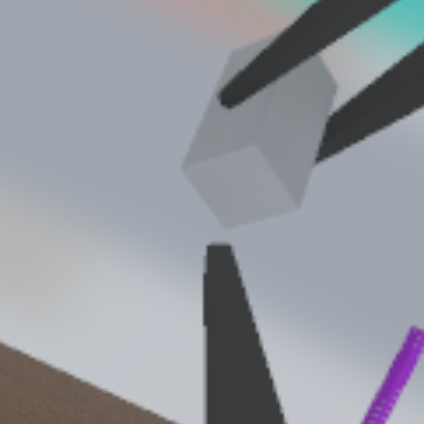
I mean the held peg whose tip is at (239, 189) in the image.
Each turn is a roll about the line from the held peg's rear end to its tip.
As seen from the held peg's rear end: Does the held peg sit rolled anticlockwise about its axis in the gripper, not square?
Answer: No

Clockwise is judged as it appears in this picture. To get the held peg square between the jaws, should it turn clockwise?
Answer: Yes
